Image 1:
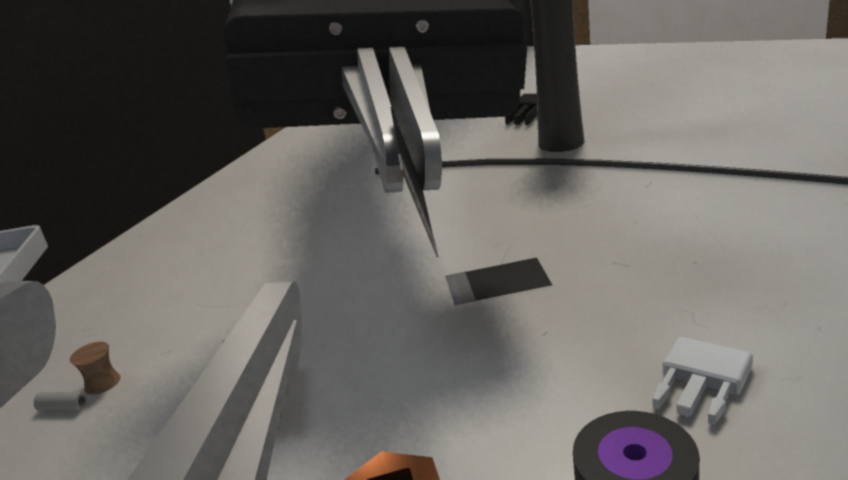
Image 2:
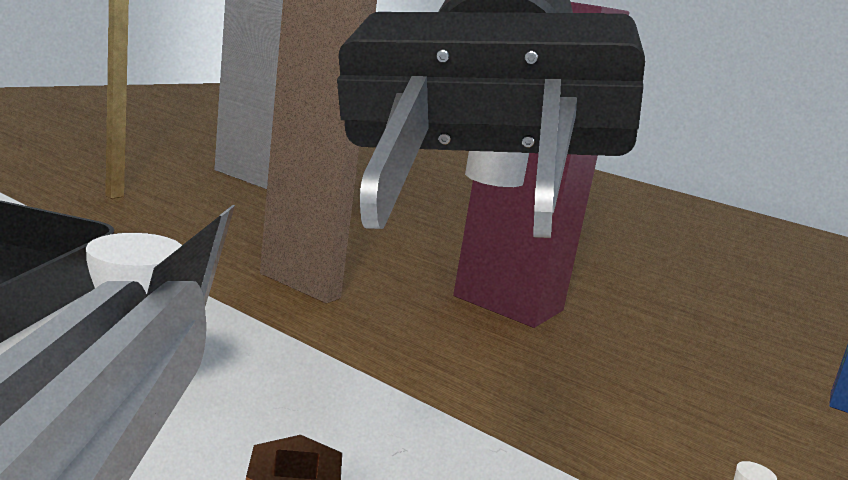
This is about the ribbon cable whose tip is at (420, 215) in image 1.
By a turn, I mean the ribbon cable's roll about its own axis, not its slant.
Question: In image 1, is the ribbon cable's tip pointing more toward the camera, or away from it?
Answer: toward
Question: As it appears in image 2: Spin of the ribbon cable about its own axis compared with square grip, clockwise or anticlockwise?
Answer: clockwise
